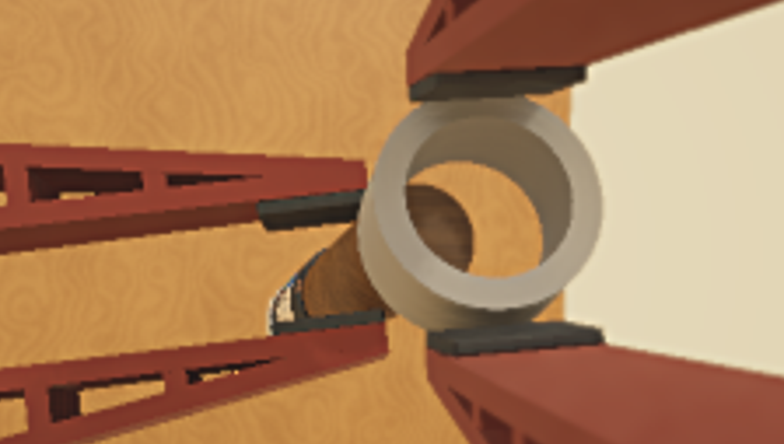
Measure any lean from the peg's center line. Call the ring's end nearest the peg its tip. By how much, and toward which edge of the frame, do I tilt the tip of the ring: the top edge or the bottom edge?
11° toward the top edge

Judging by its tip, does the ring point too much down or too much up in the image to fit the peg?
down

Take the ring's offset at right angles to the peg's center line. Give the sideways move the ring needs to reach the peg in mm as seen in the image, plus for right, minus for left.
-5.4 mm
